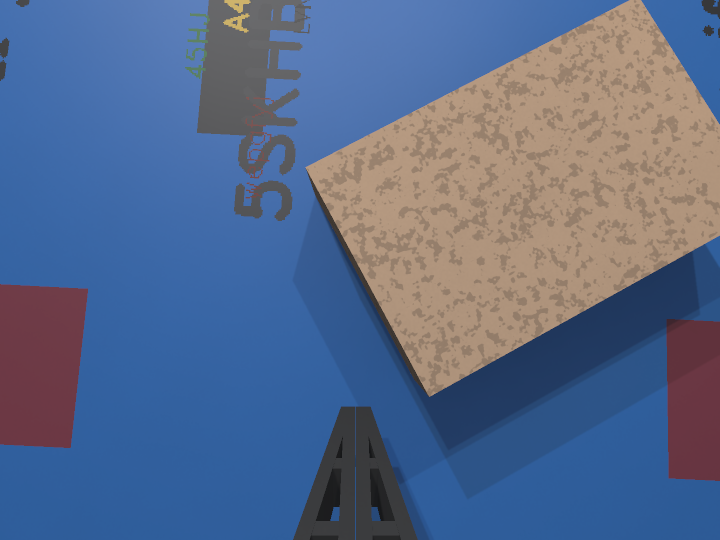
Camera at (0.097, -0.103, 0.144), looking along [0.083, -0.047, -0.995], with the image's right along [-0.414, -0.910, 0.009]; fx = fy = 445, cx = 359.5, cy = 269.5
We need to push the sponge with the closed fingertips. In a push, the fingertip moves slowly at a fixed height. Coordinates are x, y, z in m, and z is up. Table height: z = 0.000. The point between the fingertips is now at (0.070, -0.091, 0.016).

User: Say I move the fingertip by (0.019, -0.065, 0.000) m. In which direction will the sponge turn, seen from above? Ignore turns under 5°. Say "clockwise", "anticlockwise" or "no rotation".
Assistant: anticlockwise
